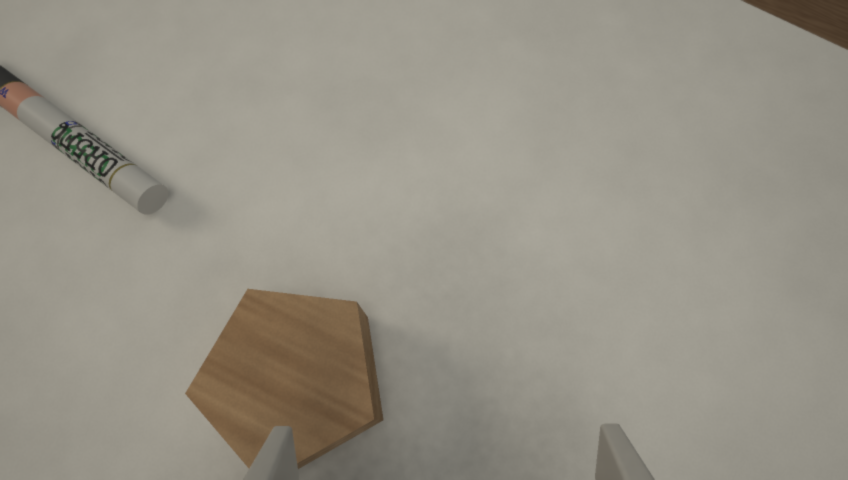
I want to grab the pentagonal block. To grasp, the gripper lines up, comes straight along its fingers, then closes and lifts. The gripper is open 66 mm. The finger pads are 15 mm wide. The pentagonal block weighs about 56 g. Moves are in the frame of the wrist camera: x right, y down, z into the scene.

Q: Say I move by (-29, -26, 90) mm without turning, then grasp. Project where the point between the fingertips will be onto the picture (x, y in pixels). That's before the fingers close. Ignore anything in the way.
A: (362, 291)

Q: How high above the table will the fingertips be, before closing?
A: 22 mm

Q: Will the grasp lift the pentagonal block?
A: No.
